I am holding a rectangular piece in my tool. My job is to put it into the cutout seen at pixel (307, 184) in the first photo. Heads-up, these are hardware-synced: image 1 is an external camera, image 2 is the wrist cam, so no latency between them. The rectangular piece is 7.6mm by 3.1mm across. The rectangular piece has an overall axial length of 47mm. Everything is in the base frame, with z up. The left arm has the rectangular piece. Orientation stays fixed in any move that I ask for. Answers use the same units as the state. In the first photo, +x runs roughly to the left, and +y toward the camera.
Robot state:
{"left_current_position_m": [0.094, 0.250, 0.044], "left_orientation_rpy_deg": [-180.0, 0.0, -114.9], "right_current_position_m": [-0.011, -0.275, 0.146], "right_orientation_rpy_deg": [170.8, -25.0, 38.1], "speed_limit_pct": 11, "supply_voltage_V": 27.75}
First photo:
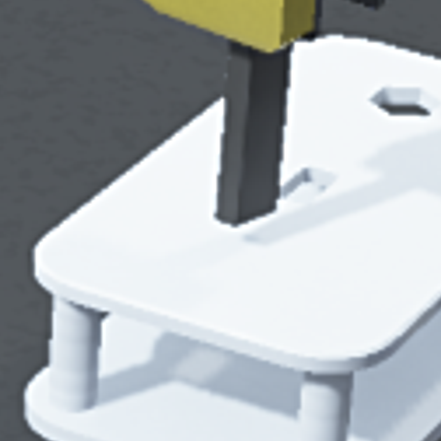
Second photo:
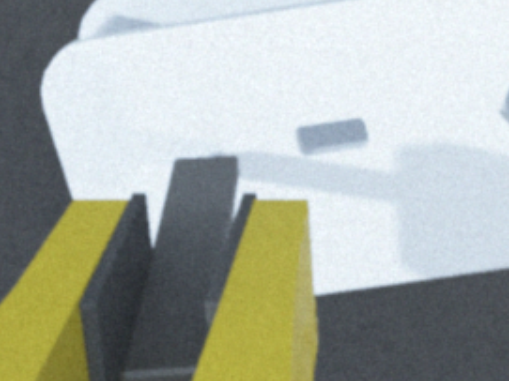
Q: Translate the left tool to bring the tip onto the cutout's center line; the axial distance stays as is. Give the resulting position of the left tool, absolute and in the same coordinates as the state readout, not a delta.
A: [0.090, 0.235, 0.044]
